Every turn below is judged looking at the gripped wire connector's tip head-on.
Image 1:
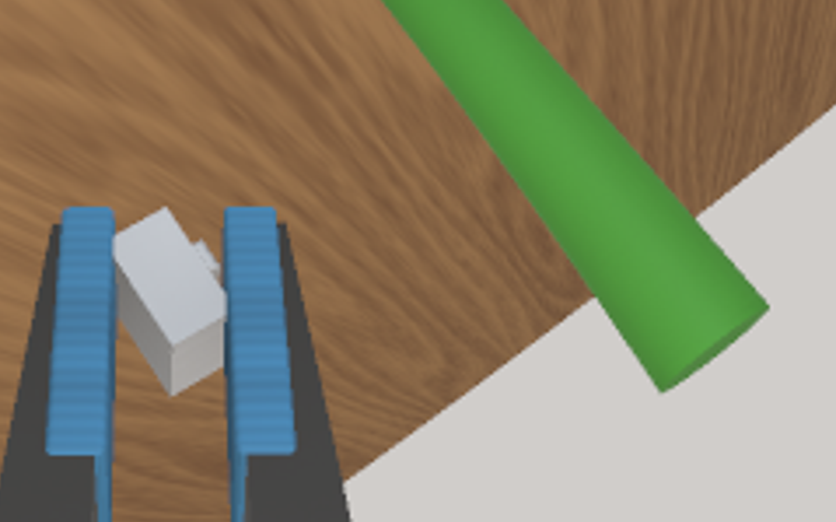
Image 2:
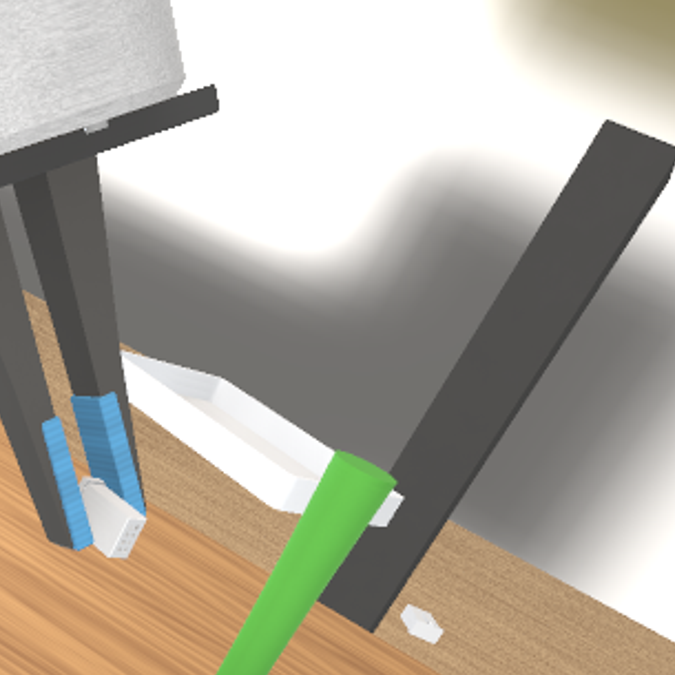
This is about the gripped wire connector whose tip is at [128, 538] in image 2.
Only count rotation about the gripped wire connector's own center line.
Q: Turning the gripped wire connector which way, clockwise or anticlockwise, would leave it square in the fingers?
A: Anticlockwise
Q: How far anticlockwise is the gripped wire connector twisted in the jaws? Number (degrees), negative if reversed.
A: -31
